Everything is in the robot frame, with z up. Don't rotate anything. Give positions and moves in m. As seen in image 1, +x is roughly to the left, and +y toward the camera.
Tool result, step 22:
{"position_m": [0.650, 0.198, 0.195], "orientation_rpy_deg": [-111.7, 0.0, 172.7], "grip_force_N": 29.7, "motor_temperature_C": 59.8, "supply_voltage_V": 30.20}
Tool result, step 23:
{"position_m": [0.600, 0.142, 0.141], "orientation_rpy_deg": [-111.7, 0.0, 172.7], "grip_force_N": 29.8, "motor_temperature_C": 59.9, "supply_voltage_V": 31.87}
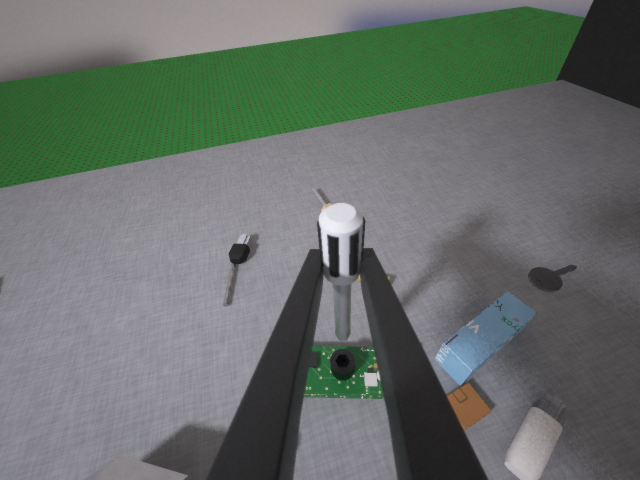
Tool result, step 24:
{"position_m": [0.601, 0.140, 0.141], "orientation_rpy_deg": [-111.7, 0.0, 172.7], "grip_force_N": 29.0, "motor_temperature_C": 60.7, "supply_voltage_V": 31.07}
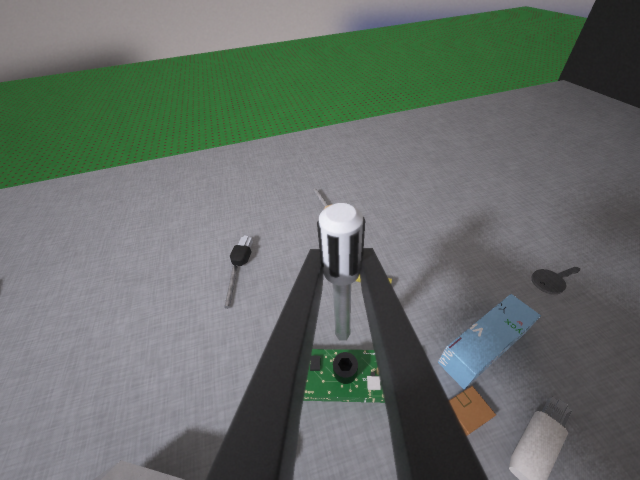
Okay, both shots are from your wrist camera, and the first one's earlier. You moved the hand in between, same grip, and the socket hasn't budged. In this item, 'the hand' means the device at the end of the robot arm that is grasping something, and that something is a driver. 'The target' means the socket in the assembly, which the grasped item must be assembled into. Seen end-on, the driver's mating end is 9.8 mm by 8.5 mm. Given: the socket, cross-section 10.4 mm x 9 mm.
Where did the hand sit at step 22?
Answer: [0.650, 0.198, 0.195]
